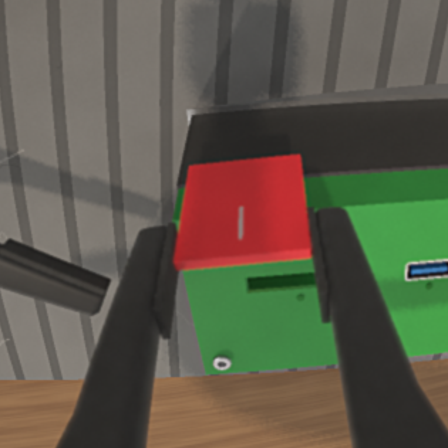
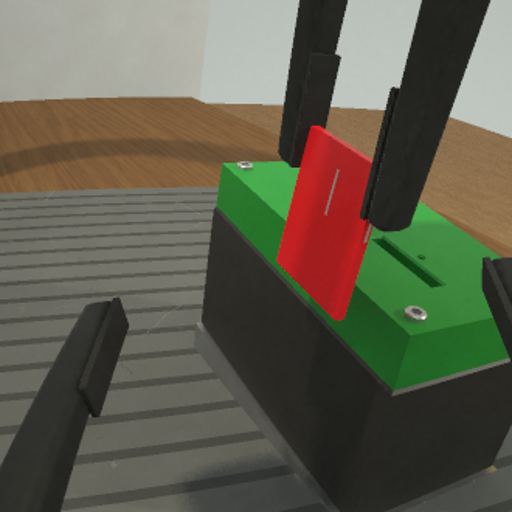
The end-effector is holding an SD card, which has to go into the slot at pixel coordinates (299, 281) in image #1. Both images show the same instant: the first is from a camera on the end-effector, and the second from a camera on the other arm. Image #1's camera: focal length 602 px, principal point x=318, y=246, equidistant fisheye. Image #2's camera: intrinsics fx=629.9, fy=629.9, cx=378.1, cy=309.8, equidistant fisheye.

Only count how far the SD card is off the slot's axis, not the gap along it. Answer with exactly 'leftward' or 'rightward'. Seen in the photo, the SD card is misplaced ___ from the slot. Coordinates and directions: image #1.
leftward
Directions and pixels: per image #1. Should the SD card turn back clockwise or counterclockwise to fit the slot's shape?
clockwise
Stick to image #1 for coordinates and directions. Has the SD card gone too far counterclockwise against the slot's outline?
Yes
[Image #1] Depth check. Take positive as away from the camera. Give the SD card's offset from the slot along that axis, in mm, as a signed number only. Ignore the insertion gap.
-35.4
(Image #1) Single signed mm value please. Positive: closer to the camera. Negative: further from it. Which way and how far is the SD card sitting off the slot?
35.4
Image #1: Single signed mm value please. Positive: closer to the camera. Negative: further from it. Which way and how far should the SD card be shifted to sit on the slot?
-35.4
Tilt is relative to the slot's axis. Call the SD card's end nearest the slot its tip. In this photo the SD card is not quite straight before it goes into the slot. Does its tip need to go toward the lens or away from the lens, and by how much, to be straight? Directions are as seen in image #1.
Away from the lens, 3°
